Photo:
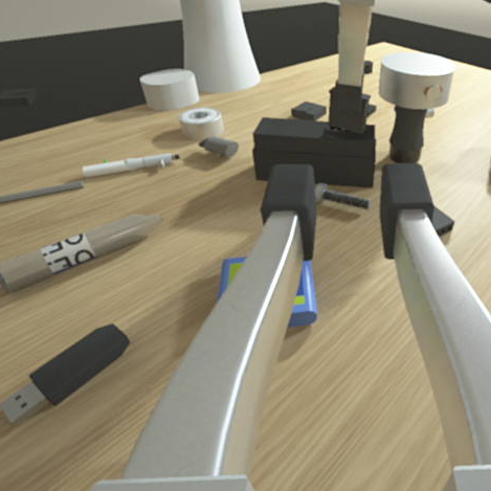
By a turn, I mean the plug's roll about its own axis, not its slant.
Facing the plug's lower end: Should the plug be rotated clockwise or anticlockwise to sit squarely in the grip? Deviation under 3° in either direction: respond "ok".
Clockwise

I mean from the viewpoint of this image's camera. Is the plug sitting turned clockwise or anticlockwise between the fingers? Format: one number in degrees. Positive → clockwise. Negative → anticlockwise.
16.7

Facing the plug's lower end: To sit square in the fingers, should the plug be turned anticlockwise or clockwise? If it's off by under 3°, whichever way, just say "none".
Clockwise

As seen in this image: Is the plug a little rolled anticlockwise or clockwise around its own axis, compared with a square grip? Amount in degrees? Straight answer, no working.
16.7° clockwise
